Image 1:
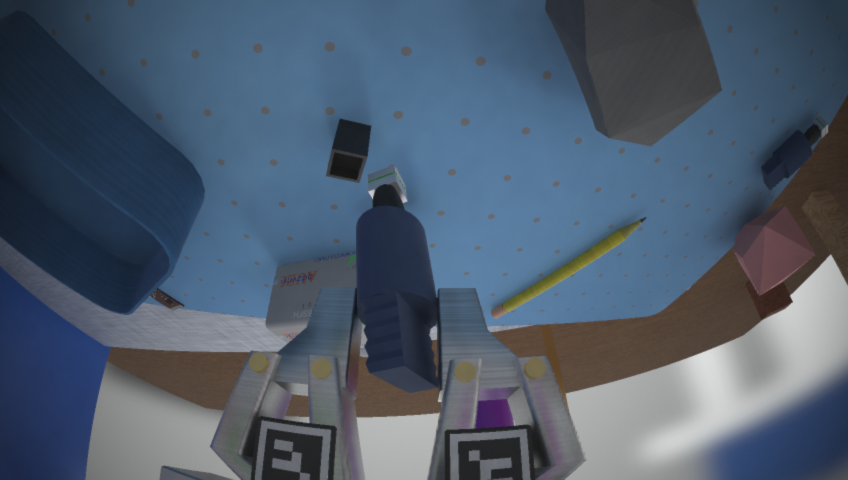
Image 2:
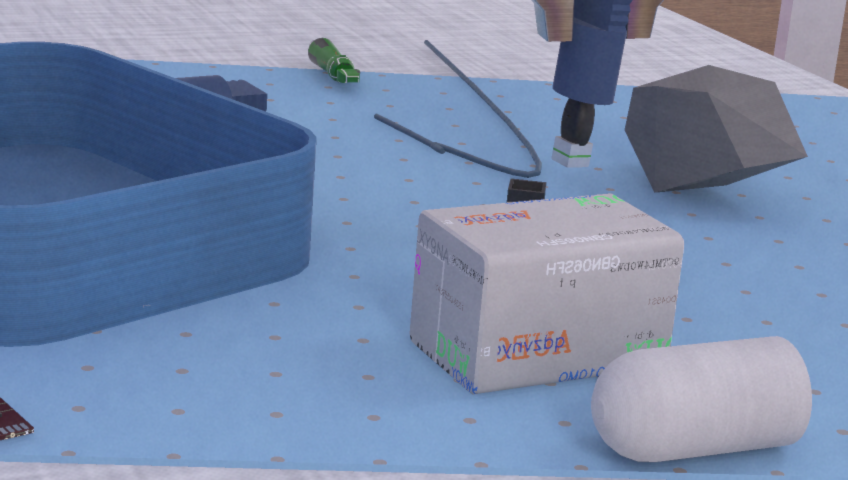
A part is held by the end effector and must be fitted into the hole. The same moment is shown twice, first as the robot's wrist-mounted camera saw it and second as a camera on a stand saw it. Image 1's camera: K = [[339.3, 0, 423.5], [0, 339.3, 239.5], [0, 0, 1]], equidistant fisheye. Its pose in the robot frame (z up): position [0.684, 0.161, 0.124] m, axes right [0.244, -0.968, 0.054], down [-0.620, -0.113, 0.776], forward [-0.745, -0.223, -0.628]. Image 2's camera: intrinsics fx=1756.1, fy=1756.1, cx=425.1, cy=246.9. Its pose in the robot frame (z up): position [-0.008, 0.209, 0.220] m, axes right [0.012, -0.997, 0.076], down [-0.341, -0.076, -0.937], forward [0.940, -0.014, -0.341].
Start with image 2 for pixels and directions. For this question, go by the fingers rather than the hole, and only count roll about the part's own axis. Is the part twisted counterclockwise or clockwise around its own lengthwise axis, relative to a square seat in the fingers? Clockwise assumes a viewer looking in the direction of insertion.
counterclockwise

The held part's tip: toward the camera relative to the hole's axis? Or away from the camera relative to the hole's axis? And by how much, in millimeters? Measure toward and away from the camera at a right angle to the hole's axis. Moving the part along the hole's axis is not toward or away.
5.1 mm away

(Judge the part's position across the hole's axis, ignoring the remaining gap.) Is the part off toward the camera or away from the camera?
away from the camera

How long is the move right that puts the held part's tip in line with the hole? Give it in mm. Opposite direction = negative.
-14.6

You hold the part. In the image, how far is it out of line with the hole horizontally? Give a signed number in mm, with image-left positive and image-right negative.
-14.6 mm

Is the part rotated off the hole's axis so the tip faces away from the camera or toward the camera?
toward

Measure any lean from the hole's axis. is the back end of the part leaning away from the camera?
yes

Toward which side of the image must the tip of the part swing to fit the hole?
Right

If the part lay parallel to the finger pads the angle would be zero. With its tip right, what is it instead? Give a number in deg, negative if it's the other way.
-7.6

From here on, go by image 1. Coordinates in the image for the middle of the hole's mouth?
[345, 166]

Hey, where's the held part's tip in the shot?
[386, 179]

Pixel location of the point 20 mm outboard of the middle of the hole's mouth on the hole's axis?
[339, 204]

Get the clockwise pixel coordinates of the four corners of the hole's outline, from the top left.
[334, 152], [363, 158], [357, 180], [329, 174]

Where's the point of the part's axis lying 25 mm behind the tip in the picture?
[391, 233]

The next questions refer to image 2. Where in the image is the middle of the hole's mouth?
[527, 185]

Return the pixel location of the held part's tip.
[569, 163]

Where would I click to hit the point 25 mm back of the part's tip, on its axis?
[582, 97]

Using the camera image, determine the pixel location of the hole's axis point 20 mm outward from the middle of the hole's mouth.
[532, 133]

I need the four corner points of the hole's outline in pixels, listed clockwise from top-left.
[513, 179], [543, 182], [541, 191], [511, 188]

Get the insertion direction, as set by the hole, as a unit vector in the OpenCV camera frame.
[-0.08, 0.94, 0.34]

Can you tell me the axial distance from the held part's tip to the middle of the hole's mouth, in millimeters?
8.6

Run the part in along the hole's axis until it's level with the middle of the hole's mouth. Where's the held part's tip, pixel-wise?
[567, 185]

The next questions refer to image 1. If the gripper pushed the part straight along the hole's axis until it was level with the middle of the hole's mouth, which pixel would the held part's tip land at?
[387, 164]
